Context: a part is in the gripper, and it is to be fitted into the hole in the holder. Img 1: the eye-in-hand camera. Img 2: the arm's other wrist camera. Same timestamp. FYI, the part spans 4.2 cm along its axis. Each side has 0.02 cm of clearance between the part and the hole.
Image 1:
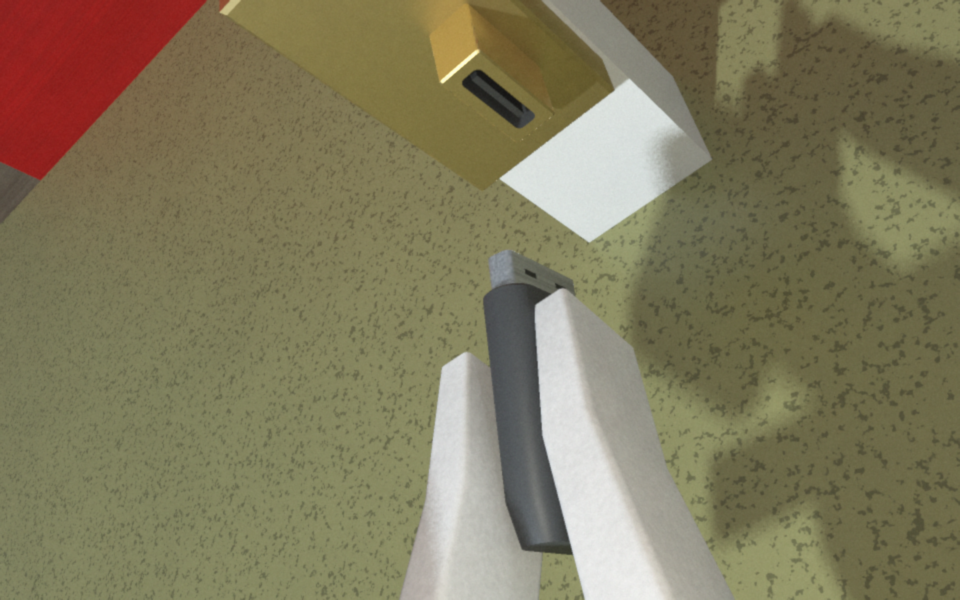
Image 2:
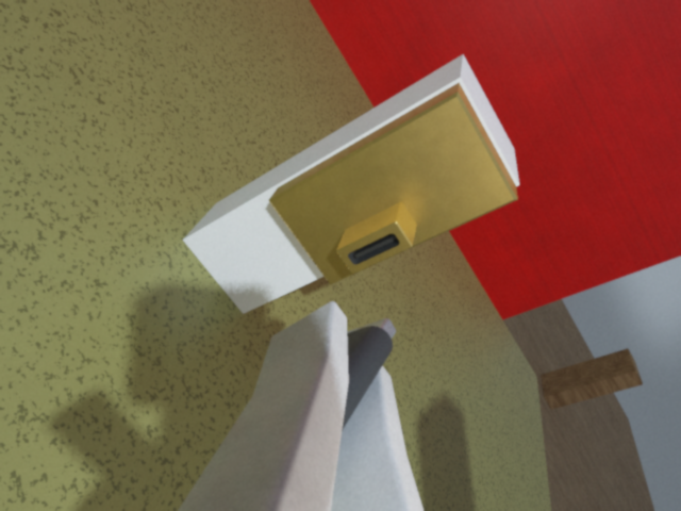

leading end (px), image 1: [531, 269]
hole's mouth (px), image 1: [499, 100]
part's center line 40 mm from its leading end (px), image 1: [568, 531]
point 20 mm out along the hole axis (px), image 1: [519, 173]
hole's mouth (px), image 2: [373, 249]
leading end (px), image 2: [364, 334]
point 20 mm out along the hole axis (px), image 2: [362, 283]
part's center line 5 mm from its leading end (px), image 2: [356, 344]
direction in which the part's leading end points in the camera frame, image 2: [0.42, -0.39, 0.82]
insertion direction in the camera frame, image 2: [0.22, -0.50, 0.84]
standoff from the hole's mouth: 45.6 mm
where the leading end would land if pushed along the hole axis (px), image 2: [389, 243]
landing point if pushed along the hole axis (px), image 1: [482, 82]

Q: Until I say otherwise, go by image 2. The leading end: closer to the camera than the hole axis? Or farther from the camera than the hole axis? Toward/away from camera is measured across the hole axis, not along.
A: closer

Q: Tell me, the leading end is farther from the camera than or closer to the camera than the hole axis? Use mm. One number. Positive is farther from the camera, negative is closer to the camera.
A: -3.7

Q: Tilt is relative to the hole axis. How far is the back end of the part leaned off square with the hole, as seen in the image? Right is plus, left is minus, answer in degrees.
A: -13°

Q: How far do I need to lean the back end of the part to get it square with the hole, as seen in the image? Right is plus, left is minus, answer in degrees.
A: 13°

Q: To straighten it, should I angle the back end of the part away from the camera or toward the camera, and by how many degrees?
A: Away from the camera, 3 degrees

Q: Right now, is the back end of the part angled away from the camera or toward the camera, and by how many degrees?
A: Toward the camera, 3 degrees
